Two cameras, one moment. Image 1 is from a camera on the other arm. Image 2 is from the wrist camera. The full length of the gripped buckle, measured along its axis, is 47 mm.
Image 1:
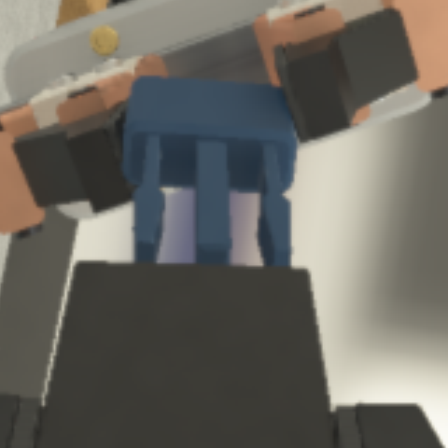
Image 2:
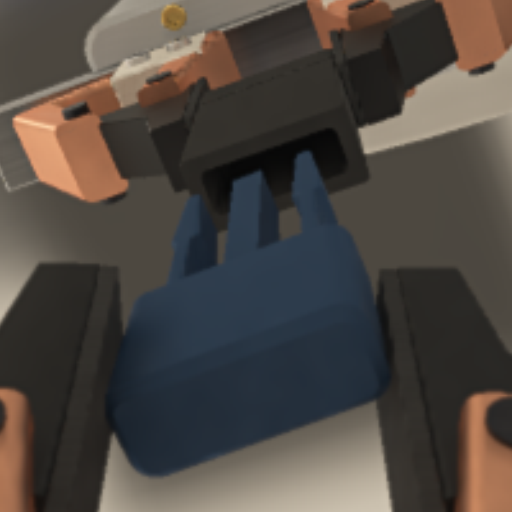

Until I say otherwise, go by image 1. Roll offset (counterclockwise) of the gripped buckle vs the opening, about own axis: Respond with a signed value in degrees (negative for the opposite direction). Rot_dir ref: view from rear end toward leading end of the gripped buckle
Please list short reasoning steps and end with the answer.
Across its leading end, its midline runs from (135, 266) to (289, 275)
Matched to the opening, that would run from (135, 268) to (289, 272)
So it's rolled about 2° counterclockwise
Final answer: 2
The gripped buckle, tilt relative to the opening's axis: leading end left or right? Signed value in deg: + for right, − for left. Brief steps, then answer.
Leading end at (212, 270)
30 mm back along its center line: (209, 155)
If it were straight, that would be at (212, 155)
The difference has a component of 2.4 px left
At about 8.17 px/mm, that's 2.4 / 8.17 = 0.3 mm
Its rear end leans asin(0.3 / 30) = 1° that way, so its leading end points right
Final answer: 1
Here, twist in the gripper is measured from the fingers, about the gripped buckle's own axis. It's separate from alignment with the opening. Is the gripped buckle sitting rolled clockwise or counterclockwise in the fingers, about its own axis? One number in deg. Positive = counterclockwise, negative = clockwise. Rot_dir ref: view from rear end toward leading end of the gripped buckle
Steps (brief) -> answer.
Across its leading end, its midline runs from (135, 266) to (289, 275)
Square in the fingers, that would run from (140, 293) to (286, 247)
So it's rolled about 24° counterclockwise
Final answer: 24
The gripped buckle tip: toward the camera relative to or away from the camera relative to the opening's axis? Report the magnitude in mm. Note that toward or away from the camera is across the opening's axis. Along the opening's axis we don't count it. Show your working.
Image 1: leading end at (212, 270), opening at (191, 311)
Image 2: leading end at (256, 195), opening at (274, 172)
Let g be the gap along the axis, d the offset away from image 1's camera, and s the offset to the right in image 1
s ≈ 2.0 mm
In image 1 it looks 4.1 mm out along the axis: 0.5 g - 0.86 d + 0.02 s = 4.1
In image 2 it looks 2.8 mm out along the axis: 0.3 g + 0.89 d + 0.34 s = 2.8
Solving: g = 7.7 mm, d = -0.2 mm
Final answer: Toward, 0.2 mm
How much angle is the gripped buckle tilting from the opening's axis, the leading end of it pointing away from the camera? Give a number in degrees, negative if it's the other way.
0
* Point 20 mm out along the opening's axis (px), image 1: (193, 219)
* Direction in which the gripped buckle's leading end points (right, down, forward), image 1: [0.04, 0.52, -0.85]
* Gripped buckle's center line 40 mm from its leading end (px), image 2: (248, 357)
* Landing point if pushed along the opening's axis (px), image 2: (258, 175)
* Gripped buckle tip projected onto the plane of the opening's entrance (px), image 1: (213, 309)
